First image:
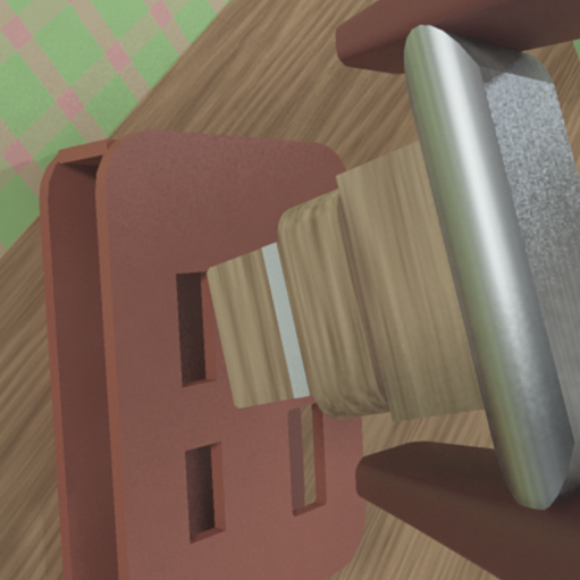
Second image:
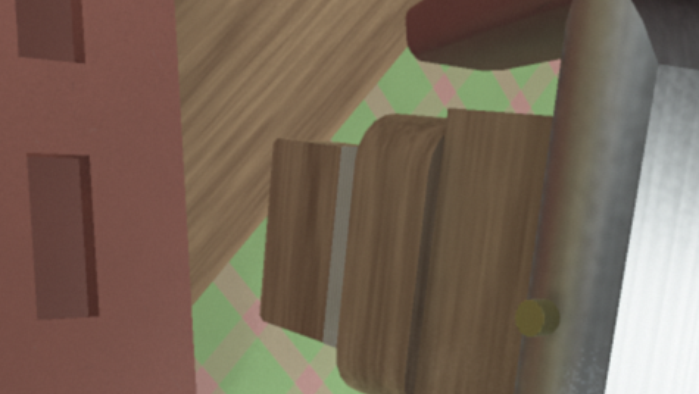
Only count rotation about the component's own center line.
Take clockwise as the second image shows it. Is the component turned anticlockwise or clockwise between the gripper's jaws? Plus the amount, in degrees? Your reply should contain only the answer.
0 degrees
